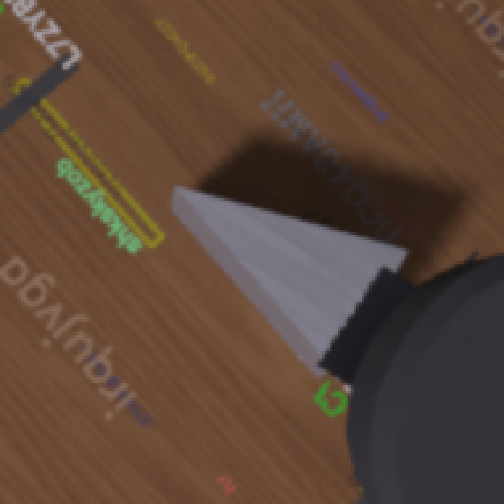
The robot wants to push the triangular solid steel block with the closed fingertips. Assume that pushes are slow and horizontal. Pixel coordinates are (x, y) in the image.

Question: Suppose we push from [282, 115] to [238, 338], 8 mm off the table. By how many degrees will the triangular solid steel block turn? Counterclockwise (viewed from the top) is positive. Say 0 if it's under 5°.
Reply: 73
